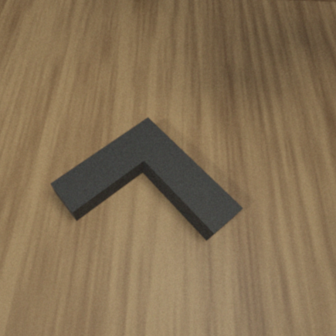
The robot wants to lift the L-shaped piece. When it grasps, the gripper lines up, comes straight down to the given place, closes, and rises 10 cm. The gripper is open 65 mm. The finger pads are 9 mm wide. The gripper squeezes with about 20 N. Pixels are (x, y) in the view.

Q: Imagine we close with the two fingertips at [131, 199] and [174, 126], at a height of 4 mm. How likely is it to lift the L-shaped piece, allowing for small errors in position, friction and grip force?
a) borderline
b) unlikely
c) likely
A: c
